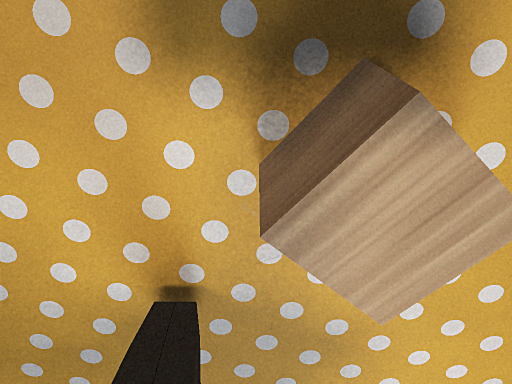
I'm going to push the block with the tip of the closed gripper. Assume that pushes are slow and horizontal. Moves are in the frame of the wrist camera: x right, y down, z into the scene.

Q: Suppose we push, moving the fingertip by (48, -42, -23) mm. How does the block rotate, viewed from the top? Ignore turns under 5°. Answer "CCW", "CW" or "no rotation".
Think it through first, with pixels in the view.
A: The push goes from (179, 316) to (332, 194).
In the view, it goes mostly right.
The center of mass is at (372, 188). Projected to the push's height, it's at (361, 170).
The push's line passes through the center of mass.
Pushing right, through the center of mass, slides it with almost no turn.
Answer: no rotation
